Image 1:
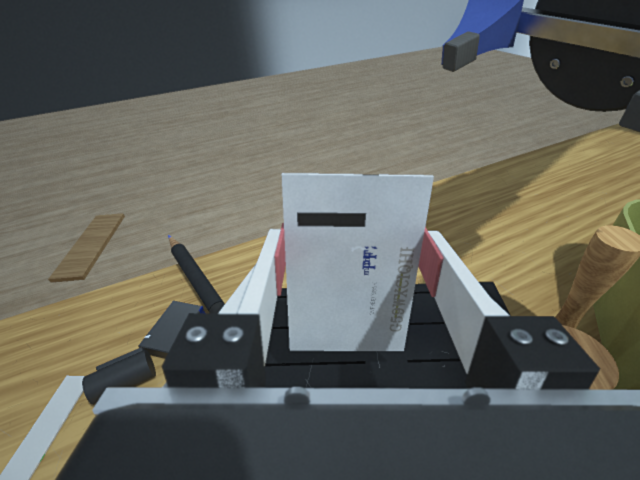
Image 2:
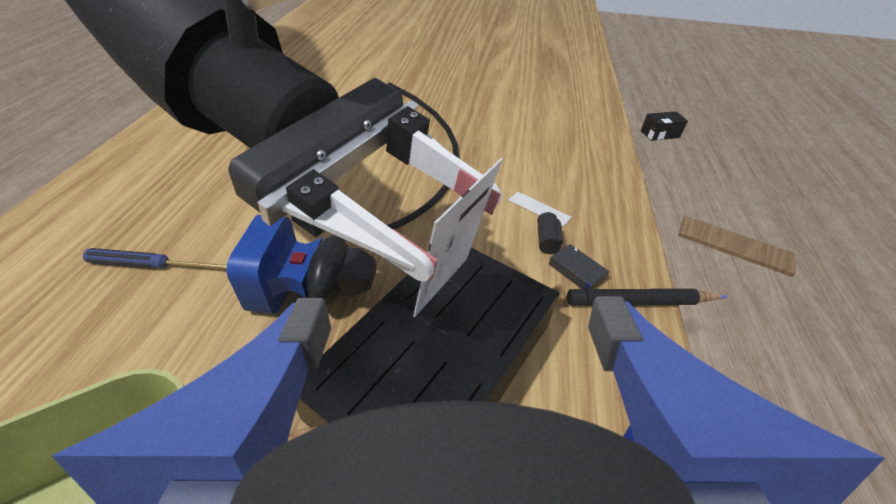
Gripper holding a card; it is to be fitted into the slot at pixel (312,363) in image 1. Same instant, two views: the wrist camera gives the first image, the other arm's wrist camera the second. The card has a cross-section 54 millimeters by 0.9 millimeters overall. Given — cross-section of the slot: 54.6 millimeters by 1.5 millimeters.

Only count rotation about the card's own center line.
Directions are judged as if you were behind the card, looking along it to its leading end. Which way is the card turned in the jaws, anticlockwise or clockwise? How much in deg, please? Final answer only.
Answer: 0.0°
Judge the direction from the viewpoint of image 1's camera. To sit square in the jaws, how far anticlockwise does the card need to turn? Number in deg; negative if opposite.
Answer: 0.0
